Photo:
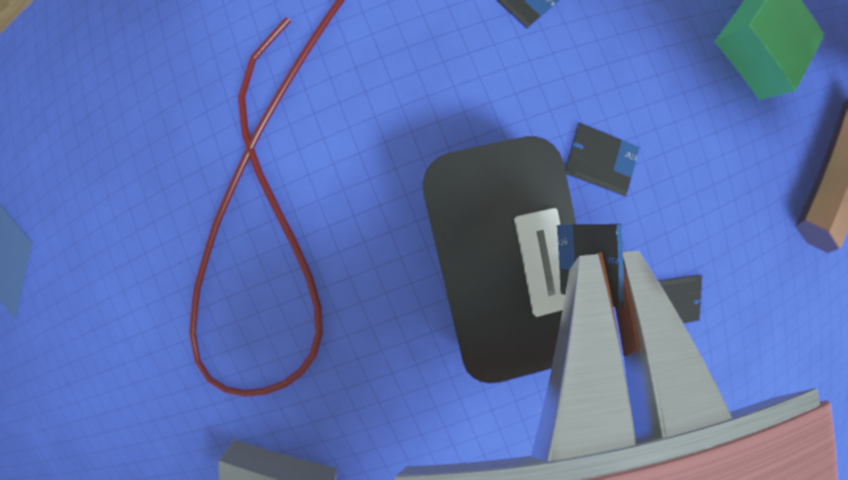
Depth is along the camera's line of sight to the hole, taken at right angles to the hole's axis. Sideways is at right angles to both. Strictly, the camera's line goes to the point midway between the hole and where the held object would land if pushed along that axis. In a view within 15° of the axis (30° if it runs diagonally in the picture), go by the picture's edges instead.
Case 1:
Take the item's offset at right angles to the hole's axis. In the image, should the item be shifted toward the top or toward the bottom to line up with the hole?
Toward the bottom

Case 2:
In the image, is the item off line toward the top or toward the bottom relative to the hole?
Toward the top

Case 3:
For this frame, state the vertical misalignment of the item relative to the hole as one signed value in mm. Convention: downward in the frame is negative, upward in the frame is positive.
+3.8 mm

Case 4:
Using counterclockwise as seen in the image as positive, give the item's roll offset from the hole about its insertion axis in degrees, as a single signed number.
-9.0

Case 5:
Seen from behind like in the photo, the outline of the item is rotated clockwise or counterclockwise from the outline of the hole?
clockwise

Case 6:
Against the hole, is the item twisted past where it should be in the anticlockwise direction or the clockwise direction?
clockwise

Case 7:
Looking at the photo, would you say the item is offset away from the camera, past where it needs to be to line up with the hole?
Yes

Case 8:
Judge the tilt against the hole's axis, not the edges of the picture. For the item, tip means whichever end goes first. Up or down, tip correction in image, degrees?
Up 11.2°

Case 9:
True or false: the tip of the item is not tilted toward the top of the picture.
True

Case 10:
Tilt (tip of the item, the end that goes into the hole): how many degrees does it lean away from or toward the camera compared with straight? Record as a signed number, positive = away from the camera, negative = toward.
-11.1°

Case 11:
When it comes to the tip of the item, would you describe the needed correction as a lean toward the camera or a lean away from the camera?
Away

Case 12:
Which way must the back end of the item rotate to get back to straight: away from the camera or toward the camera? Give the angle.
Toward the camera, 11.1°
